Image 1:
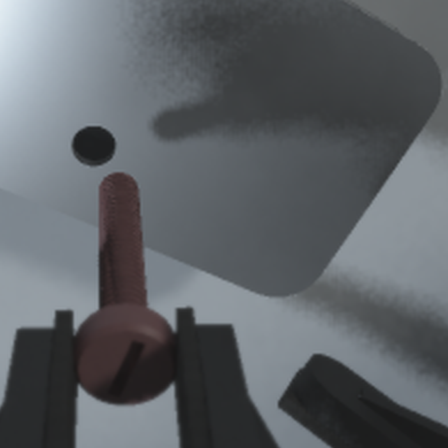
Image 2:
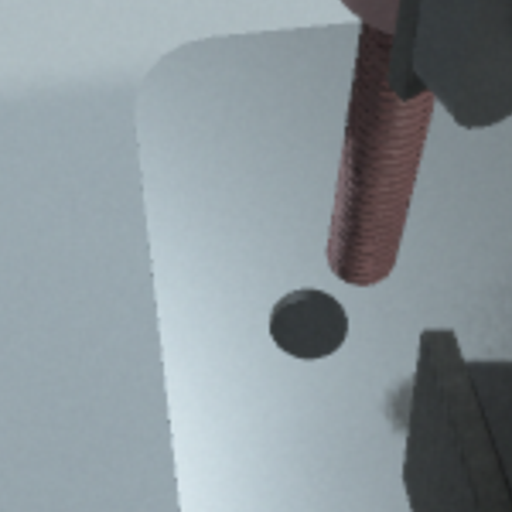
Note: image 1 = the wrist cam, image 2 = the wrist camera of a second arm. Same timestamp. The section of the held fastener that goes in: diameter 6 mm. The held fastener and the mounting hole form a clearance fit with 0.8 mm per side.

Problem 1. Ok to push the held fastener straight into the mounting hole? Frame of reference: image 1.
Not yet. Shift the held fastener 4.3 mm left and 1.5 mm away from the camera. Then guide it straight in.
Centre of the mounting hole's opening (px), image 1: [93, 146]
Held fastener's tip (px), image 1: [118, 188]
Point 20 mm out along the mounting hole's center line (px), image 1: [89, 200]
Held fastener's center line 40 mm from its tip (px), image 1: [125, 353]
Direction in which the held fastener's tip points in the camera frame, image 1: [-0.08, -0.59, 0.80]
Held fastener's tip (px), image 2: [360, 256]
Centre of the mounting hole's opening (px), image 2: [308, 323]
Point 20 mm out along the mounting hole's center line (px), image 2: [320, 216]
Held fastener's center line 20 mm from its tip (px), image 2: [386, 127]
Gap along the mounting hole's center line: 18.7 mm
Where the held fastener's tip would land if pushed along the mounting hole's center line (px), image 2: [345, 352]
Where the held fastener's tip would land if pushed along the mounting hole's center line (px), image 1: [119, 139]
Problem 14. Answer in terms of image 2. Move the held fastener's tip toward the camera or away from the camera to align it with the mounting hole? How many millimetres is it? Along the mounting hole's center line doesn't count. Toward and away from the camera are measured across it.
Away, 2.5 mm
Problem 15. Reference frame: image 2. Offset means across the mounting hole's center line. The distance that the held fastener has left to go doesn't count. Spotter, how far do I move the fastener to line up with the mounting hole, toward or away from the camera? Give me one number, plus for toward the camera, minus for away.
-2.5 mm
